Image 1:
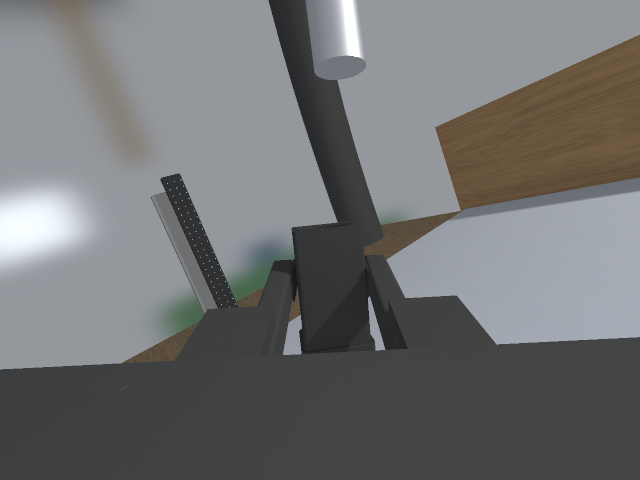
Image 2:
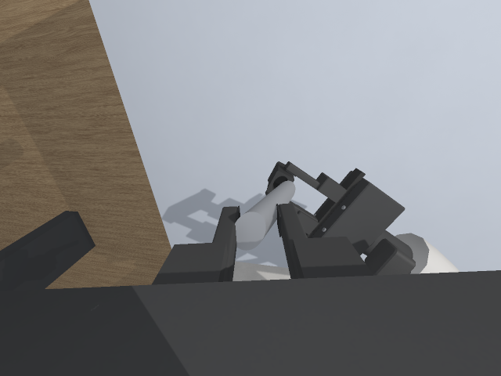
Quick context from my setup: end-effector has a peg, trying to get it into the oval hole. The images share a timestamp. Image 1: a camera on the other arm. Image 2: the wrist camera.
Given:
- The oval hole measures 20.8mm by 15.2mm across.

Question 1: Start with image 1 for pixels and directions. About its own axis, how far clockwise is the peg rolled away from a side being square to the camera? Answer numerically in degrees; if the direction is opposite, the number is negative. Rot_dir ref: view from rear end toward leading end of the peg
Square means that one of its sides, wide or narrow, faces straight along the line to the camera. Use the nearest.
-12
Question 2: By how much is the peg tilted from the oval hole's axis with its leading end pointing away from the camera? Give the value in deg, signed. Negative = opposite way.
-12
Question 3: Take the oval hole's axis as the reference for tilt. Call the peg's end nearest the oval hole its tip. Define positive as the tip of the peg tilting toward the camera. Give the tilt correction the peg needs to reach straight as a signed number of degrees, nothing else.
-12
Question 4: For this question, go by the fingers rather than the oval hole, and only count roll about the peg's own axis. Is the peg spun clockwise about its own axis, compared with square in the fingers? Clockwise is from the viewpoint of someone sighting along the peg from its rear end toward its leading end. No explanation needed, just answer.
Yes
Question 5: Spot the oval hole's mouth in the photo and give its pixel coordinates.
(324, 226)
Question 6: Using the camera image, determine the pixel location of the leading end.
(340, 68)
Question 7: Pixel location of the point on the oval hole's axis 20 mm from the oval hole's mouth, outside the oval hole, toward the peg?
(320, 175)
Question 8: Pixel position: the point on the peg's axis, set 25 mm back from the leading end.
(332, 6)
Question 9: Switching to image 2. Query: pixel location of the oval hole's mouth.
(280, 185)
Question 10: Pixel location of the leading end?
(285, 191)
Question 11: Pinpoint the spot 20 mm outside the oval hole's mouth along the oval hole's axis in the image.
(280, 190)
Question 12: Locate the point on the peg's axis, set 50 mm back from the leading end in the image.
(271, 207)
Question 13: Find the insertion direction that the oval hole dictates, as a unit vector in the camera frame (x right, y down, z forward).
[0.13, -0.27, 0.95]
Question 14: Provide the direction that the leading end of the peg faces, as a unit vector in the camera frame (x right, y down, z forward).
[0.31, -0.17, 0.93]
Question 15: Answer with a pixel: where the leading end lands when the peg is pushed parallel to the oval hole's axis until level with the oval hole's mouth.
(284, 175)
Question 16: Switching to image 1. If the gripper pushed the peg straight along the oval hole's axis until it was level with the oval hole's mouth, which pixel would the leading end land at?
(352, 223)
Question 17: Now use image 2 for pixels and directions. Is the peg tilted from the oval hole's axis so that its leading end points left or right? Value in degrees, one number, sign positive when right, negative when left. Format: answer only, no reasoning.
11
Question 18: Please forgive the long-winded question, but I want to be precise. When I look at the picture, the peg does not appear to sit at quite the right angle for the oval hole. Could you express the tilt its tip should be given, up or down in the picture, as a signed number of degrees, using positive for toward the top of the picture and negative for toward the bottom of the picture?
+5°
